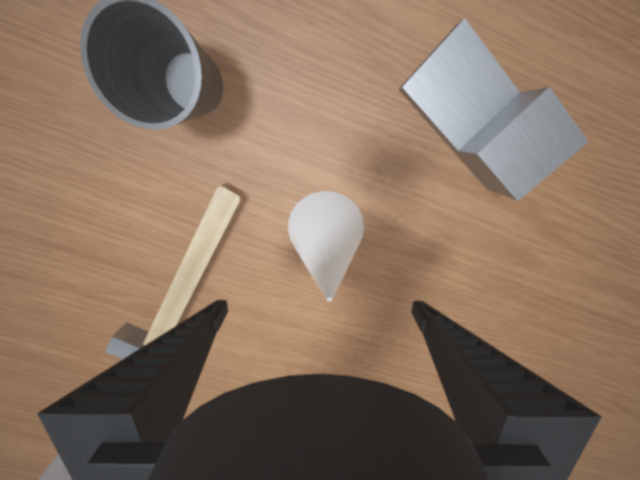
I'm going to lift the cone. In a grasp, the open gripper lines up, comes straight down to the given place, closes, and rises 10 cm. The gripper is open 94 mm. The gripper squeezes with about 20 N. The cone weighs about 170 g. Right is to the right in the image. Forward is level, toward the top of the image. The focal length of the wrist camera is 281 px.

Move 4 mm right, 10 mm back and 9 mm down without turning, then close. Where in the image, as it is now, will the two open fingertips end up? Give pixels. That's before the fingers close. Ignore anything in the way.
(242, 310) and (412, 311)

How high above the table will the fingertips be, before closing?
132 mm

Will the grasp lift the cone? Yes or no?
No

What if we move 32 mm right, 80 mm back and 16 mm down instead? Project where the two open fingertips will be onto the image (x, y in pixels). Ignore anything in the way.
(297, 391) and (437, 392)

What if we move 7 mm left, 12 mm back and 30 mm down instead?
(233, 293) and (383, 294)

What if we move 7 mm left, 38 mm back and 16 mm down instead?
(232, 342) and (385, 343)

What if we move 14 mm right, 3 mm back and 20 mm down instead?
(263, 290) and (425, 291)
